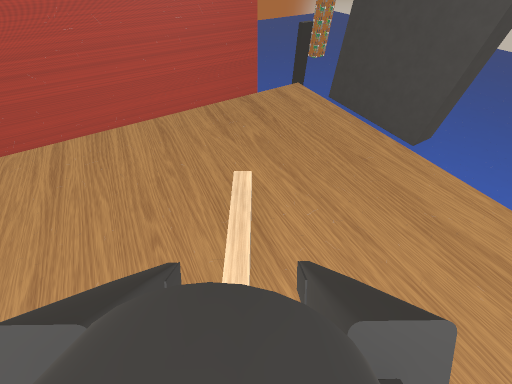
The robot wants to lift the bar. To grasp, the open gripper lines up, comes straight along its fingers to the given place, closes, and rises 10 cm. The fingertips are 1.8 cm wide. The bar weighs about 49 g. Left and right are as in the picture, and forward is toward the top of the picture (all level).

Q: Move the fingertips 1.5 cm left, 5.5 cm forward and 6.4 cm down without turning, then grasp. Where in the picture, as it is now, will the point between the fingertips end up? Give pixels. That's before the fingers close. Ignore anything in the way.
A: (231, 241)

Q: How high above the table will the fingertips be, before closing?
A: 1.1 cm

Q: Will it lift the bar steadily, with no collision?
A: Yes

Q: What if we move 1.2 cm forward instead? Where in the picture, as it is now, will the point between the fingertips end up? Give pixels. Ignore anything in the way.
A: (240, 256)

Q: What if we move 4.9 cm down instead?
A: (243, 298)

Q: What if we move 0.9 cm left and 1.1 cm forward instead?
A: (225, 256)

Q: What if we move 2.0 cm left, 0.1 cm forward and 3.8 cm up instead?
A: (189, 243)
